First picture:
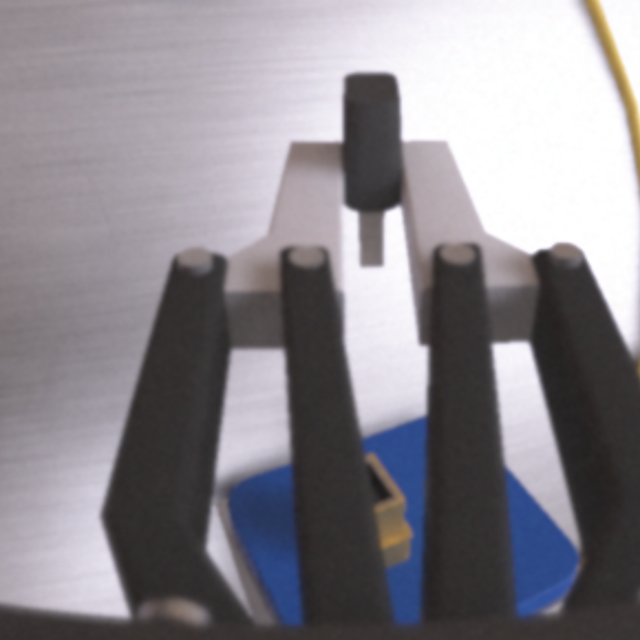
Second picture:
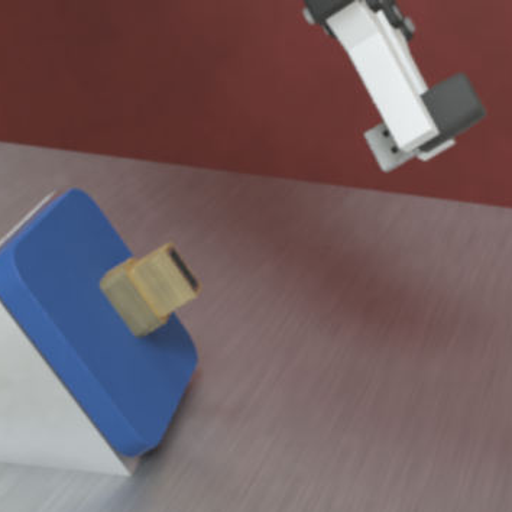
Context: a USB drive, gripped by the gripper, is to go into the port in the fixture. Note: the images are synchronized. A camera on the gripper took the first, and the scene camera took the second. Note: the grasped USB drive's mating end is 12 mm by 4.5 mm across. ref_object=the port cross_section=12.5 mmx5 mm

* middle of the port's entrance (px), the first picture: [371, 482]
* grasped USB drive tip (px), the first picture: [370, 249]
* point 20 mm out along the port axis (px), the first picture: [373, 425]
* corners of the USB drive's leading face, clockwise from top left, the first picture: [357, 232], [381, 231], [384, 268], [359, 268]
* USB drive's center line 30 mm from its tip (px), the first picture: [371, 98]
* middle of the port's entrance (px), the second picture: [183, 269]
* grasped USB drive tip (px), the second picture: [375, 153]
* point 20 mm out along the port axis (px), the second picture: [238, 235]
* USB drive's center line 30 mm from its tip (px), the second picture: [467, 97]
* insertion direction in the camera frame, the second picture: [-0.84, 0.46, 0.29]
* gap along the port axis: 66.9 mm
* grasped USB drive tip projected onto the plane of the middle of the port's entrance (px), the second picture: [184, 267]
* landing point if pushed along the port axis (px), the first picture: [367, 484]
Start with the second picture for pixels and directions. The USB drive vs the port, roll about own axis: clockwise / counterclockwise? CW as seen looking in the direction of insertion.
clockwise
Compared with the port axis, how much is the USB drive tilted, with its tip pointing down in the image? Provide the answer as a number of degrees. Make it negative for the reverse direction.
0
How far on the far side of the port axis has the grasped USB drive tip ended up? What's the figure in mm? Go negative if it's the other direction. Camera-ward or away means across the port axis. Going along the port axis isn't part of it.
+1.1
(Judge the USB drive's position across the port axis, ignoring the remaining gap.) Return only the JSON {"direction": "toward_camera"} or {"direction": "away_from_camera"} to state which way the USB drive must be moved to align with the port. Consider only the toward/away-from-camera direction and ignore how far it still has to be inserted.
{"direction": "toward_camera"}
